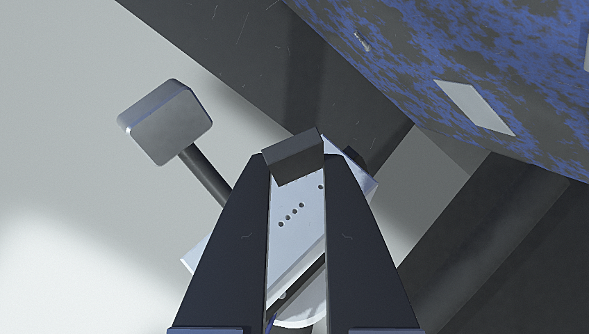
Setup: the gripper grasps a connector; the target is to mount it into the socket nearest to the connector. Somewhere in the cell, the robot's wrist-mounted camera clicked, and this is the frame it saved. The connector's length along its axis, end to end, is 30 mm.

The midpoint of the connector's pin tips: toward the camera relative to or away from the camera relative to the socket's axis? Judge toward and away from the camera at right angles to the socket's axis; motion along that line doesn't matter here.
away
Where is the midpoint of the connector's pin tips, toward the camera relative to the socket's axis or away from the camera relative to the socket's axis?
away
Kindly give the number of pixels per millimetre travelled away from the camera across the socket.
2.6
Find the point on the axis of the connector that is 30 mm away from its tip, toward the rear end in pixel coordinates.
x=291, y=145
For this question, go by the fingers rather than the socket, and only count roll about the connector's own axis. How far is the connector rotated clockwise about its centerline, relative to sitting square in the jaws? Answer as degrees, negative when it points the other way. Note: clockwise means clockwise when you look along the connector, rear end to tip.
-24
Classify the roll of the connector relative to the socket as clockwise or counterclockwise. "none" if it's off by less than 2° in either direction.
clockwise
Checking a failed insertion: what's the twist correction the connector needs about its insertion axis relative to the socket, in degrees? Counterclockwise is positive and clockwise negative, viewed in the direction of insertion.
21°
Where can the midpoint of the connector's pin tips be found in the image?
x=300, y=177
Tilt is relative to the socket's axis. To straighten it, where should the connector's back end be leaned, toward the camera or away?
It should be leaned away from the camera.
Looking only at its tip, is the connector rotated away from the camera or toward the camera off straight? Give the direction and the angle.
Away from the camera, 7°
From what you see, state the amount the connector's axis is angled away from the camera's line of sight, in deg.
16°
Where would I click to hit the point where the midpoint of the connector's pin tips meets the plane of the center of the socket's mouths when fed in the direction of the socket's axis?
x=301, y=200
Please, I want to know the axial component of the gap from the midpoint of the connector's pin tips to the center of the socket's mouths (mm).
22 mm
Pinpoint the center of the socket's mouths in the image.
x=291, y=214
